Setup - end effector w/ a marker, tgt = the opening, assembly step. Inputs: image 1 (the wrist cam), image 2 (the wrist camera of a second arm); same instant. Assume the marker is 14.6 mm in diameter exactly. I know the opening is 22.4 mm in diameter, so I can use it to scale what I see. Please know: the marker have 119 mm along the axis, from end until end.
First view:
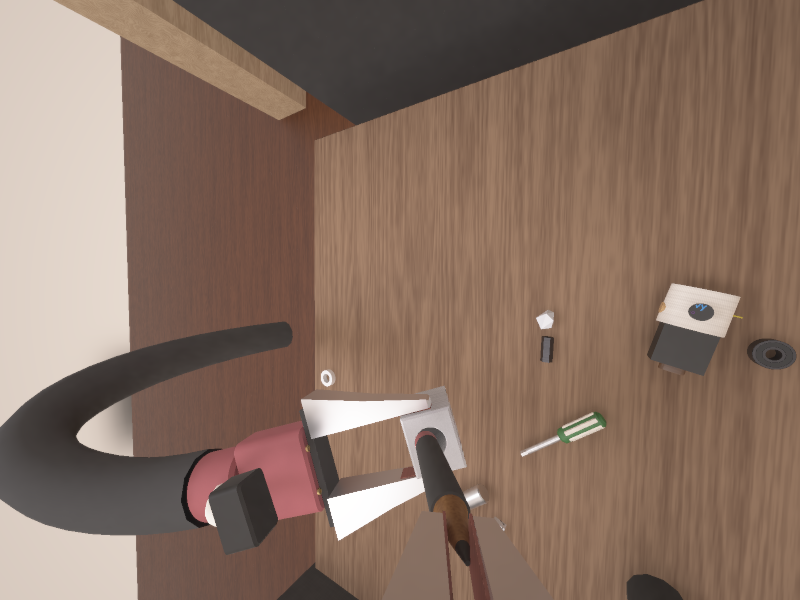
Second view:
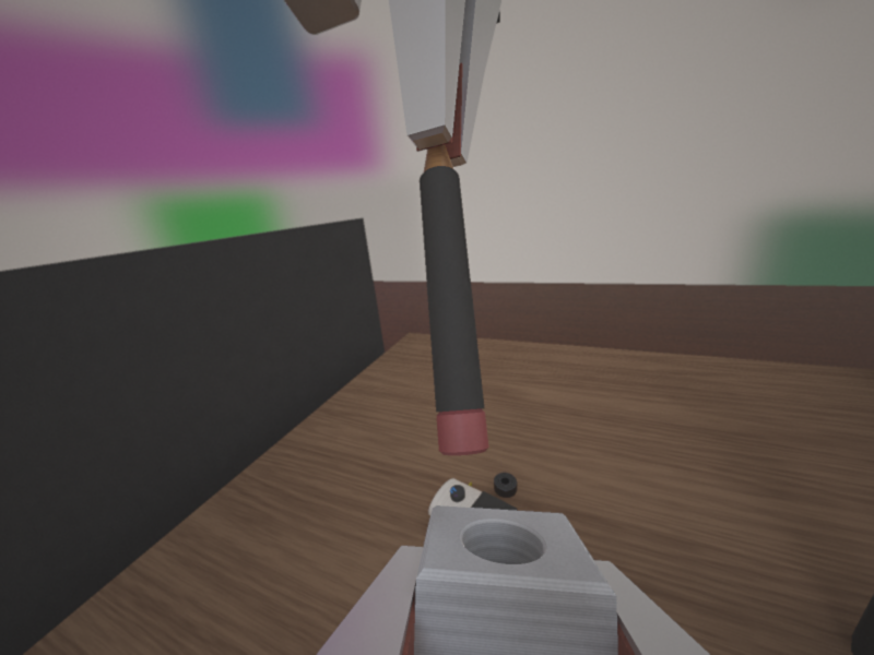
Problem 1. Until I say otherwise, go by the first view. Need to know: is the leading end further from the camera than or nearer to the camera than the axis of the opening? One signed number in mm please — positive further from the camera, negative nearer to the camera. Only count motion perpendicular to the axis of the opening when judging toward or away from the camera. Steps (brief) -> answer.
The first view: leading end at (425, 442), opening at (431, 443)
The second view: leading end at (464, 452), opening at (502, 538)
Let g be the gap along the axis, d the offset away from the first view's camera, and s the offset to the right in the first view
s ≈ -3.7 mm
In the first view it looks -0.5 mm out along the axis: 0.39 g + 0.92 d + 0.02 s = -0.5
In the second view it looks 20.0 mm out along the axis: 0.9 g - 0.08 d + 0.43 s = 20.0
Solving: g = 23.1 mm, d = -10.2 mm
=> -10.2
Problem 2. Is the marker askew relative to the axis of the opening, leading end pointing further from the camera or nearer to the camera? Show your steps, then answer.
If it were straight, the marker would be seen about 23° from end-on
It's seen about 15° from end-on
Its rear end leans 23 - 15 = 8° nearer to the camera, so its leading end points further from the camera
=> Further
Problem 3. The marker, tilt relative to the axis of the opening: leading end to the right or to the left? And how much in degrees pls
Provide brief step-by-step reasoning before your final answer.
Leading end at (425, 442)
50 mm back along its center line: (435, 470)
If it were straight, that would be at (425, 485)
The difference has a component of 10.5 px to the right
At about 2.03 px/mm, that's 10.5 / 2.03 = 5.2 mm
Its rear end leans asin(5.2 / 50) = 6° that way, so its leading end points to the left
=> Left, 6°
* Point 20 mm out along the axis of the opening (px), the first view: (431, 456)
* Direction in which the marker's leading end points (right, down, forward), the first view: [-0.01, 0.18, 0.98]
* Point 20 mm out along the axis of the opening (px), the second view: (502, 465)
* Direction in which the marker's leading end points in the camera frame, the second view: [0.08, 0.97, -0.25]
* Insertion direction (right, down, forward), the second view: [-0.03, 0.99, -0.10]
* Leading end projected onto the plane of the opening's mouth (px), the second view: (462, 536)
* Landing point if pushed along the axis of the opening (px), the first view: (425, 428)
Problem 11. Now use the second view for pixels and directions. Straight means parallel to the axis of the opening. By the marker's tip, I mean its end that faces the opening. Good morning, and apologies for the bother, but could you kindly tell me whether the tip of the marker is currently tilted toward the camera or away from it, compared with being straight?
Toward
